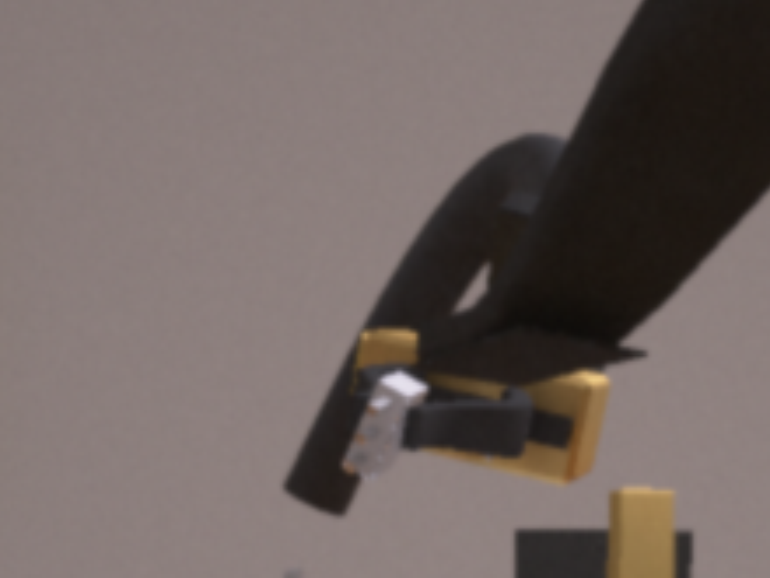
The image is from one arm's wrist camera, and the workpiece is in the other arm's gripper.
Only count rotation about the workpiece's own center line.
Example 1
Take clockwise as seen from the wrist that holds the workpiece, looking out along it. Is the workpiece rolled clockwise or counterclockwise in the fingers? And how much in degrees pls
Counterclockwise, 17 degrees
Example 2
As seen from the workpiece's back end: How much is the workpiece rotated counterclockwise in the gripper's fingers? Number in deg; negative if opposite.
17
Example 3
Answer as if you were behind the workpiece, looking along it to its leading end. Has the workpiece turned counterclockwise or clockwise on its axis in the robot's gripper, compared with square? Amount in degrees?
Counterclockwise, 17 degrees
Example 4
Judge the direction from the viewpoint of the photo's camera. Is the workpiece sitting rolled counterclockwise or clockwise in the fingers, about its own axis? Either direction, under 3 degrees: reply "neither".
Clockwise
